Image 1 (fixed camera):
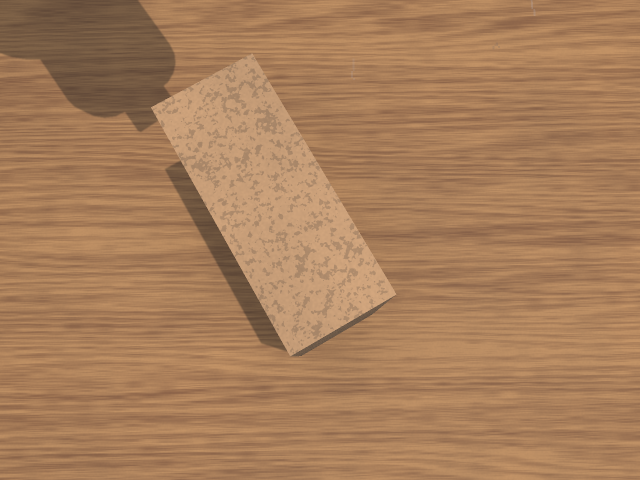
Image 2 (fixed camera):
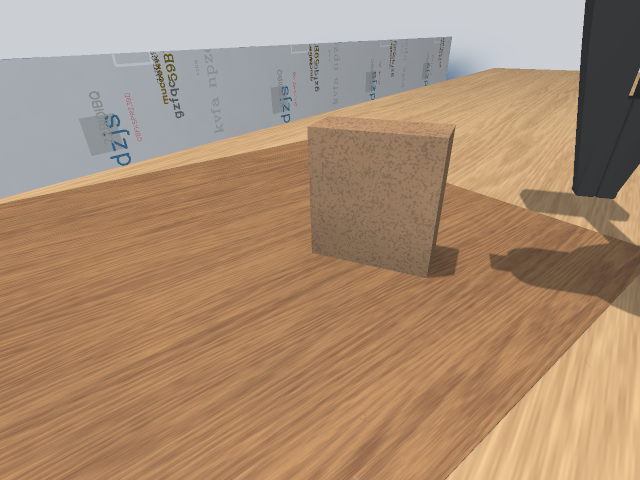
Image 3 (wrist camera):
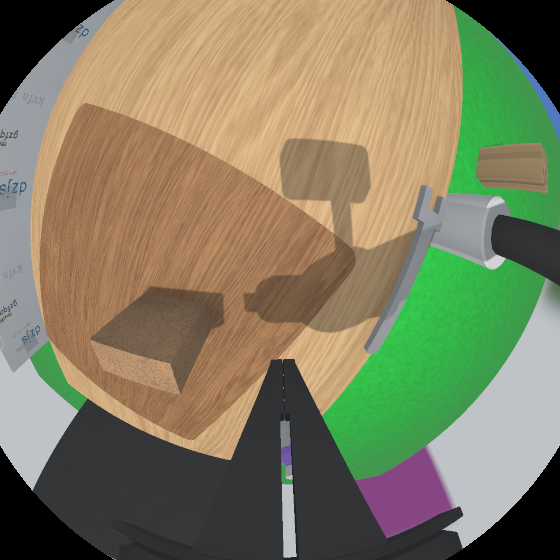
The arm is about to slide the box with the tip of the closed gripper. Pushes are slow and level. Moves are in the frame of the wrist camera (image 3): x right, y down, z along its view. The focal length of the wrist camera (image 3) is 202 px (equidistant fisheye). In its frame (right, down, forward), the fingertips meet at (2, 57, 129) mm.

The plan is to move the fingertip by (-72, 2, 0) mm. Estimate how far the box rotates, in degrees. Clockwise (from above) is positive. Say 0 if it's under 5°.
0
